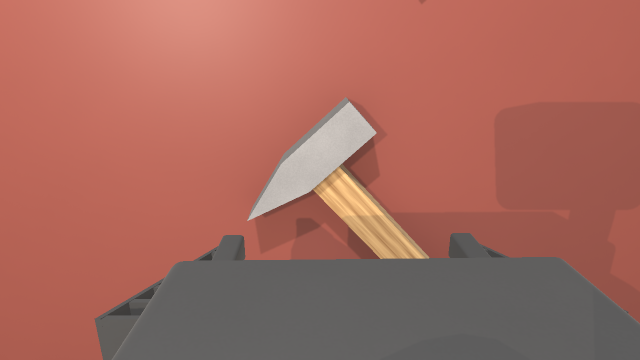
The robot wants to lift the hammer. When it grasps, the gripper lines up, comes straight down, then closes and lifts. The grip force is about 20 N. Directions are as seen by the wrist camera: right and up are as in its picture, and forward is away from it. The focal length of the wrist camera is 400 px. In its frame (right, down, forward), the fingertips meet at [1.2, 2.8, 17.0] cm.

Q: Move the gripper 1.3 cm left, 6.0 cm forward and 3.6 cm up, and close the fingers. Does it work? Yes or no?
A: Yes

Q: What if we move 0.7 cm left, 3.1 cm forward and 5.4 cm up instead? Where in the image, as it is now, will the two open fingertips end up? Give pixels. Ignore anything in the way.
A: [242, 127] and [415, 127]

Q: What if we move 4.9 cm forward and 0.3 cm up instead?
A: [261, 225] and [420, 224]

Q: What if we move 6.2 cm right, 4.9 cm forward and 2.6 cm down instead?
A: [374, 278] and [532, 277]

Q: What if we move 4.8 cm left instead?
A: [130, 247] and [335, 245]

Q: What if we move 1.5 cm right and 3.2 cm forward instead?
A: [286, 236] and [458, 234]

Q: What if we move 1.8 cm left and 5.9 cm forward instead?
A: [233, 229] and [384, 228]
